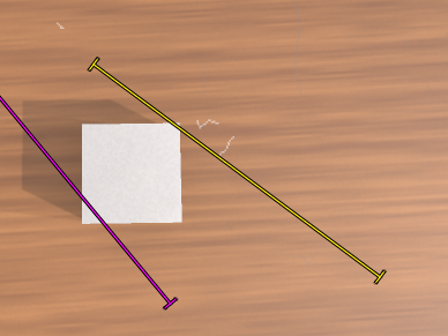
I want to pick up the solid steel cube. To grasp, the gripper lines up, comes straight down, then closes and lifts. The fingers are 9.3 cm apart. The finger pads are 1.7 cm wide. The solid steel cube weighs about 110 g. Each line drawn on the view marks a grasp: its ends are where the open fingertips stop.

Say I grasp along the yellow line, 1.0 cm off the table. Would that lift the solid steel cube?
No
